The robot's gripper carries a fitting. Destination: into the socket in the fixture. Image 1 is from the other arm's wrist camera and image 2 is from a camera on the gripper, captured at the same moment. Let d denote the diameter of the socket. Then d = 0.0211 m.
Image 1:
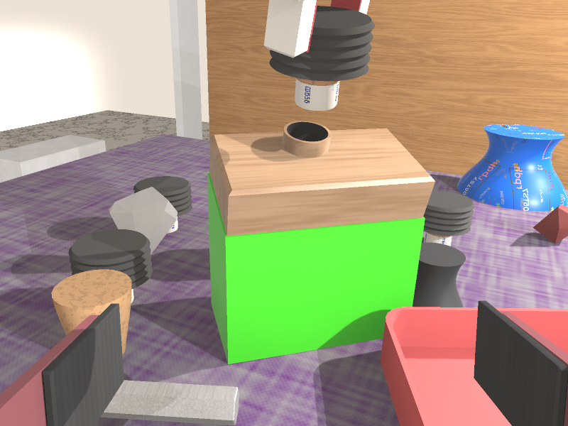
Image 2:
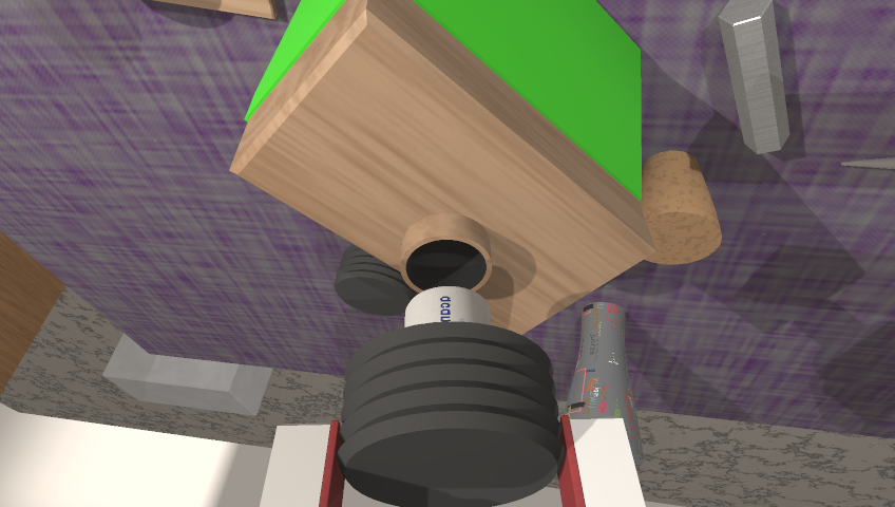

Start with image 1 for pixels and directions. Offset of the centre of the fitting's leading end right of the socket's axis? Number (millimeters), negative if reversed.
2.0
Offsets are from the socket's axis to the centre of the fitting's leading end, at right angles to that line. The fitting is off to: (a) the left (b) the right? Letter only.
b
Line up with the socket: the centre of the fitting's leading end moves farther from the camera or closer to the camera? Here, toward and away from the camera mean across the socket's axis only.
Farther
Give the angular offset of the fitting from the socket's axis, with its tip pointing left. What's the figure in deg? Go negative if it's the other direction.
-4
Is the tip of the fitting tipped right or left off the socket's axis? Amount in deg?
Right, 4 deg
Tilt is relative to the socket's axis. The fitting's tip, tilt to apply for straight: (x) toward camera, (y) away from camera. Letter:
y
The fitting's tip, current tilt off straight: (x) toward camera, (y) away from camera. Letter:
x
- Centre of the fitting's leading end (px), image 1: [315, 102]
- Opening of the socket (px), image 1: [307, 131]
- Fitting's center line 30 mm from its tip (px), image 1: [321, 38]
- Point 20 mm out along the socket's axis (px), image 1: [313, 93]
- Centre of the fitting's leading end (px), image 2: [447, 310]
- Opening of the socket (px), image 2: [446, 268]
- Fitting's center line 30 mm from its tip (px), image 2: [450, 429]
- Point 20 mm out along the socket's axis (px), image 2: [447, 329]
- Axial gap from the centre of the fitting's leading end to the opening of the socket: 16.1 mm
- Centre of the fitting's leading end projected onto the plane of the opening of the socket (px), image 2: [446, 262]
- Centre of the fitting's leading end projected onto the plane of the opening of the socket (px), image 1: [311, 132]
